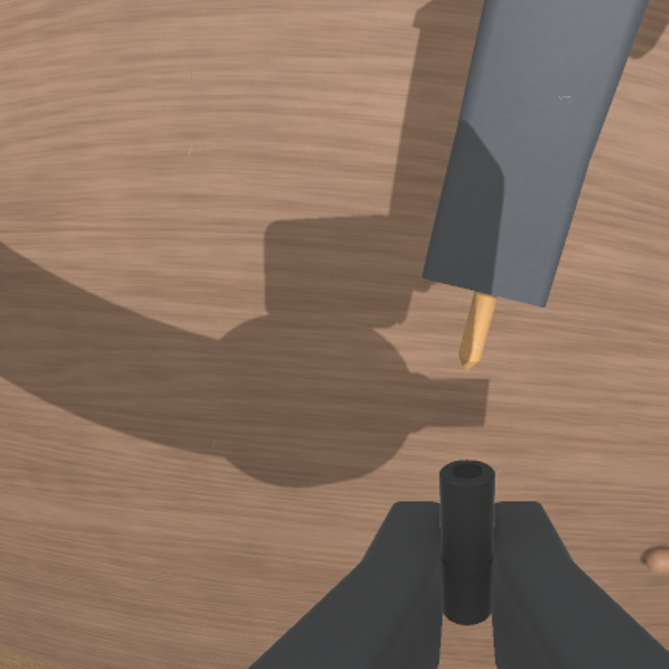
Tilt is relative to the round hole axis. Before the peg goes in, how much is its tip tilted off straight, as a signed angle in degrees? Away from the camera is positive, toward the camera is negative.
+4°
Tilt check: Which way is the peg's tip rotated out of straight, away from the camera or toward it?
The tip is rotated 4° away from the camera.
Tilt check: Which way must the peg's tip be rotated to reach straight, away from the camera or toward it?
The tip must be rotated 4° toward the camera.
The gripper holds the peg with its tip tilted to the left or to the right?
The tip is tilted to the left.
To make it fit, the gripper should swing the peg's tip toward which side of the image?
Right
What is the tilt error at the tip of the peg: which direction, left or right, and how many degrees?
Left, 14°
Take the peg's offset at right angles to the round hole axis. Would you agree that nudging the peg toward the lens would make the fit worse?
No
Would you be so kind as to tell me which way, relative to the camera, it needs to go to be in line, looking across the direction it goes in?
Toward the camera
